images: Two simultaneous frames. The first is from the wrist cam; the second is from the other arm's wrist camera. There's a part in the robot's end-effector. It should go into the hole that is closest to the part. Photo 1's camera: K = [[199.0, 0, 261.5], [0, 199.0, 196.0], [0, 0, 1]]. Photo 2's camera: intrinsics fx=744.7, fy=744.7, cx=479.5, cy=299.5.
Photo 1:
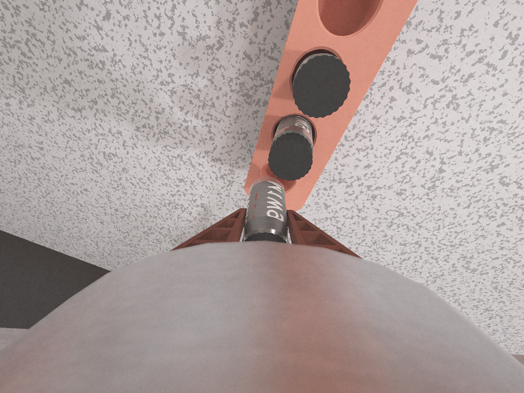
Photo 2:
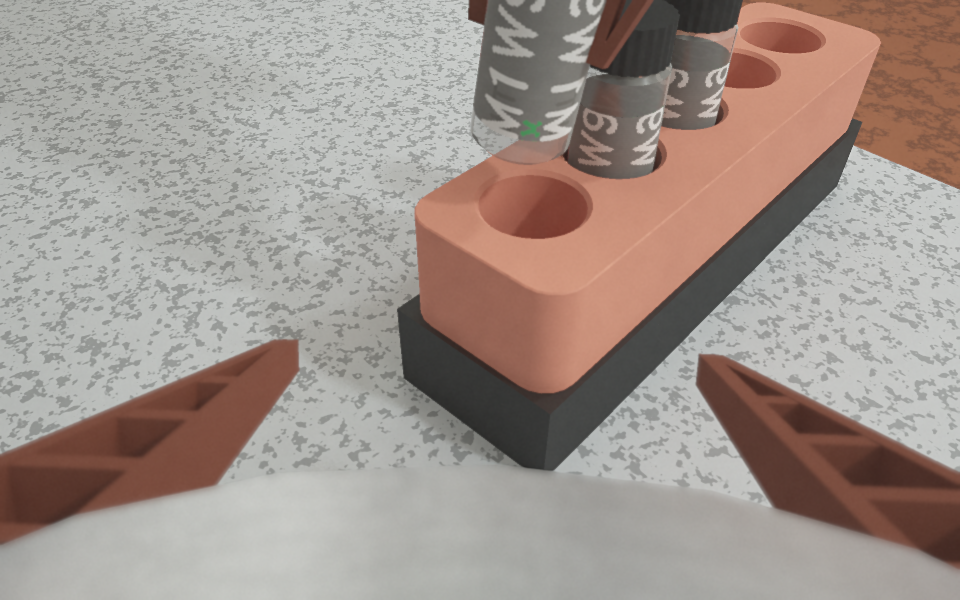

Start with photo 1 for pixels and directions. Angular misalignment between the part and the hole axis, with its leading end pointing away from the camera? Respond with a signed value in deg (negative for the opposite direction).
1.5

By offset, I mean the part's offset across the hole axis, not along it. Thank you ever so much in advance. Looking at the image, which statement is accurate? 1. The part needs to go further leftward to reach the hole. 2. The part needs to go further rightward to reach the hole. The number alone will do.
2

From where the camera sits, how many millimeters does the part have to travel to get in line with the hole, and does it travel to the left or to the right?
4.8 mm, to the right

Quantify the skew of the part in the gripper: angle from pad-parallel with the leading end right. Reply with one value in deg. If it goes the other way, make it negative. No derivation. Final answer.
0.0

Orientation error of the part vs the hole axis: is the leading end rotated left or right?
Left

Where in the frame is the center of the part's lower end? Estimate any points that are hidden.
(267, 189)

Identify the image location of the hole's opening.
(276, 178)

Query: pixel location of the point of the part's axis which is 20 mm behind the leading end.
(266, 206)

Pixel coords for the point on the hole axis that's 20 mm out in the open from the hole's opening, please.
(273, 192)

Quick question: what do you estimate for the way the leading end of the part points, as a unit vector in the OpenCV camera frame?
[0.04, -0.58, 0.81]

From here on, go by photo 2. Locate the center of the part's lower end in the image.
(518, 139)

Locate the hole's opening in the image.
(533, 201)

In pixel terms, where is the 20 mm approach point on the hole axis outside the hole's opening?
(537, 134)

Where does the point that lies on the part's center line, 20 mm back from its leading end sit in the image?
(533, 66)

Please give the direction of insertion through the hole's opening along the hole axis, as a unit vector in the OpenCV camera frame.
[-0.01, 0.73, 0.68]

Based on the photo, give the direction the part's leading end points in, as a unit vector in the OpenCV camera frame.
[-0.13, 0.68, 0.72]

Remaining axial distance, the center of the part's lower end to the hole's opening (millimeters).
17.4 mm

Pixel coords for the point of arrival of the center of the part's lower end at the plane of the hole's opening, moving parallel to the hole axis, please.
(515, 197)

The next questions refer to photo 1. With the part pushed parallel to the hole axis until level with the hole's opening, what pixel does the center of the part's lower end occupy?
(270, 178)

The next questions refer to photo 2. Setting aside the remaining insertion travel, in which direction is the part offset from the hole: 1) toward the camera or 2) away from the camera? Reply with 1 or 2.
2
